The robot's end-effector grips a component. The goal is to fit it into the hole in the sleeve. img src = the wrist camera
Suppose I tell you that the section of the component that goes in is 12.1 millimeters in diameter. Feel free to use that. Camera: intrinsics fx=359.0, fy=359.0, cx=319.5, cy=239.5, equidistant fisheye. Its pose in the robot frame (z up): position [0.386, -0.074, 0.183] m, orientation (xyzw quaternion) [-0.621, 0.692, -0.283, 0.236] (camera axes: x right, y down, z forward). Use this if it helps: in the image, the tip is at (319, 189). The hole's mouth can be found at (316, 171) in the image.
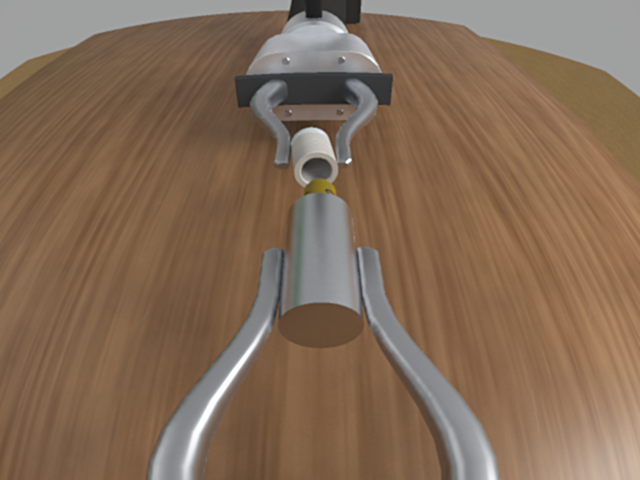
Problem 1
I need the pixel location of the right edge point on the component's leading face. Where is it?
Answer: (332, 187)

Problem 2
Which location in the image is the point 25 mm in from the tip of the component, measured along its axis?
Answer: (319, 233)

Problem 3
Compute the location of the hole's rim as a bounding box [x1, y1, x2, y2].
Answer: [301, 158, 331, 184]

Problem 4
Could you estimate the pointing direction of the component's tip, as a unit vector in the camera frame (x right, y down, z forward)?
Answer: [-0.01, -0.69, 0.72]

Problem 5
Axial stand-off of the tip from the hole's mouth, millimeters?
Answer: 9.4 mm

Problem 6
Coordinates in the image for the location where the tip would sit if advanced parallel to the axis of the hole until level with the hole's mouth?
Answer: (316, 175)

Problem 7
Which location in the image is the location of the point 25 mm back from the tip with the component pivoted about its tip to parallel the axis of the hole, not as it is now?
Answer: (329, 233)

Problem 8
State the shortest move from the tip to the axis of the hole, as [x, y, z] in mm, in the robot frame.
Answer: [0.1, 0.0, 2.0]

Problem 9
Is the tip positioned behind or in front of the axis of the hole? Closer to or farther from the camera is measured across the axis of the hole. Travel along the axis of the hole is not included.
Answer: behind

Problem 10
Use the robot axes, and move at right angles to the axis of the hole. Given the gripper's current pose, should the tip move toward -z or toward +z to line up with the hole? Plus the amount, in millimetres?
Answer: 2.0 mm +z

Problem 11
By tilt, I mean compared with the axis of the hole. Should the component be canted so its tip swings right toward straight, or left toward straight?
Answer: Left

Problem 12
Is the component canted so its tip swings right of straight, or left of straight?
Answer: Right

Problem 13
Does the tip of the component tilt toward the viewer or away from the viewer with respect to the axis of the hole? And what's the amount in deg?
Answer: 1° away

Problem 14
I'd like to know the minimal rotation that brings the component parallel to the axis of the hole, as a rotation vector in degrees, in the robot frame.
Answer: [0, 0, 7]
